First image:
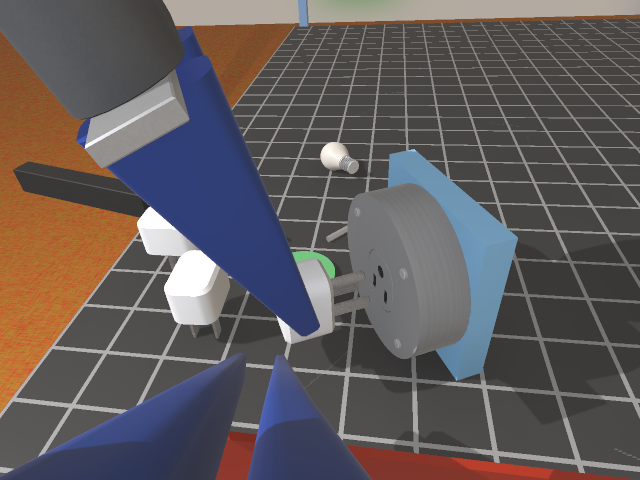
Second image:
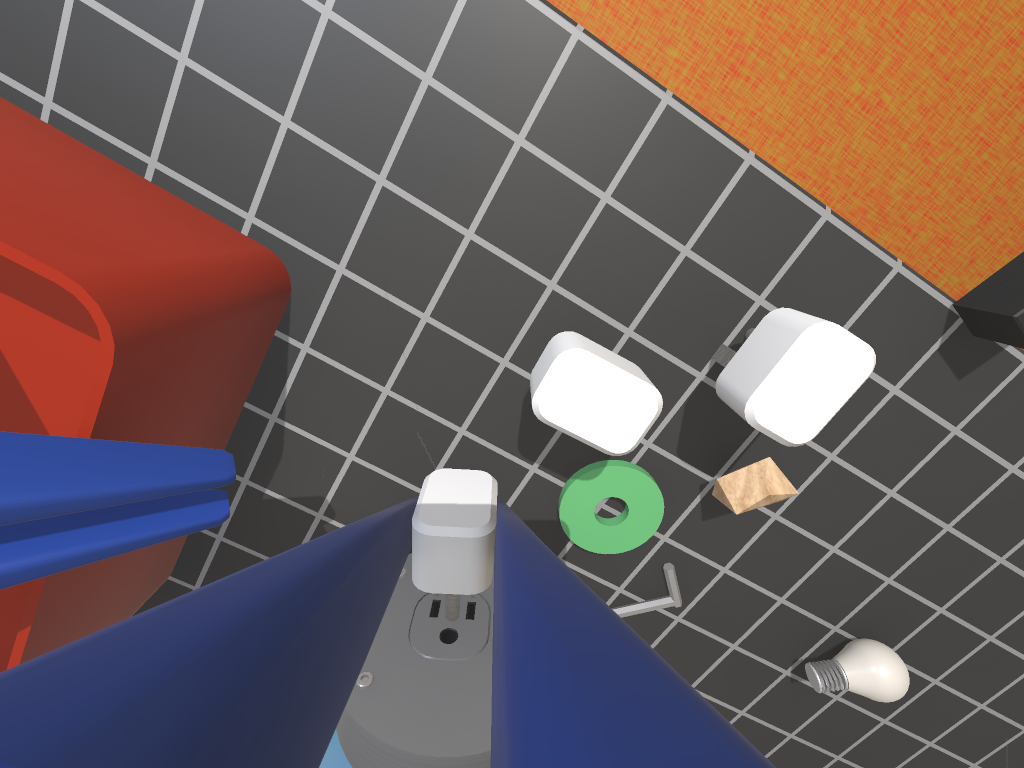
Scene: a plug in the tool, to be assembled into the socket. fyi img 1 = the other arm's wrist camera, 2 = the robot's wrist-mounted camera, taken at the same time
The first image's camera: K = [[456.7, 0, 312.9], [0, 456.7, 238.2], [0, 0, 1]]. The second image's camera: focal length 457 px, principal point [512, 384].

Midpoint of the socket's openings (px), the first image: [380, 280]
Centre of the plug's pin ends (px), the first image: [363, 284]
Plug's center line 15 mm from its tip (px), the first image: [334, 292]
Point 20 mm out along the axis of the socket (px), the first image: [341, 291]
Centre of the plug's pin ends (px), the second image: [454, 602]
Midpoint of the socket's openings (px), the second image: [451, 621]
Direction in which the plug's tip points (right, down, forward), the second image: [-0.07, 0.94, 0.34]
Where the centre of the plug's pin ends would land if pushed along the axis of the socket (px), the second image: [453, 621]
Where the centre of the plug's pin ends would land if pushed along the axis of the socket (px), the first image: [379, 280]
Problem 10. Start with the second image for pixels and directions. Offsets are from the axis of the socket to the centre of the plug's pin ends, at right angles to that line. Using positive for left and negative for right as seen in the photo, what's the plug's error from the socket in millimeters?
-1 mm
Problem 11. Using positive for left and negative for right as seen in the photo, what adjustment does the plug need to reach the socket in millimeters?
+1 mm
